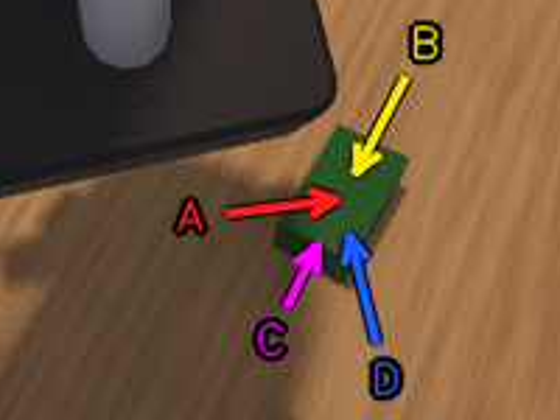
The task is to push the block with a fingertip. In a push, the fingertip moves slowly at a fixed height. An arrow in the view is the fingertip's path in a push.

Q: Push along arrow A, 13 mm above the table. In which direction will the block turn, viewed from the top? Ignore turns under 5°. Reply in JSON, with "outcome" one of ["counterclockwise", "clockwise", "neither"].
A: {"outcome": "counterclockwise"}
